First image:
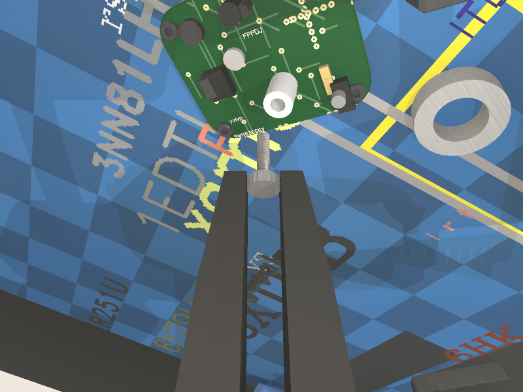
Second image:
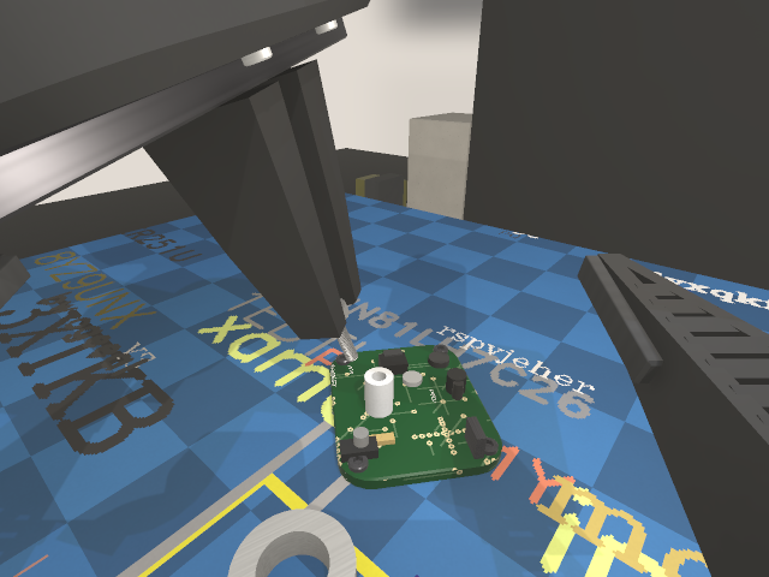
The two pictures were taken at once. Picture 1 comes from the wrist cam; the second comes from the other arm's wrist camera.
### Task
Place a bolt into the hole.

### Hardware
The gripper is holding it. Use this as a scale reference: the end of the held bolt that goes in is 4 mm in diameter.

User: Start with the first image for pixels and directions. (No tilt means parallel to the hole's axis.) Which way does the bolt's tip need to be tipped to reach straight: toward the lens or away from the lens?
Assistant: Away from the lens, by 12°.
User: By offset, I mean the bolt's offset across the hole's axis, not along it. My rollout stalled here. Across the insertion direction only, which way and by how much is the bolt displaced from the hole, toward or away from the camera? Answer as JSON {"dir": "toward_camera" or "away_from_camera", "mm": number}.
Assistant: {"dir": "away_from_camera", "mm": 10.3}
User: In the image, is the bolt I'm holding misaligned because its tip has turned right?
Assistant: No
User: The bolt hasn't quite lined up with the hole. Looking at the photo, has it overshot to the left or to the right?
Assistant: It has overshot to the left.
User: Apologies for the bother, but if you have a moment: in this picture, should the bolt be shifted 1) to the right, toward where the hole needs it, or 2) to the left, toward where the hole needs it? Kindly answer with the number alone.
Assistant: 1
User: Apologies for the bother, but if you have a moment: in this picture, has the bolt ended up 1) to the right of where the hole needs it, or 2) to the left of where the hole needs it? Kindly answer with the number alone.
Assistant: 2
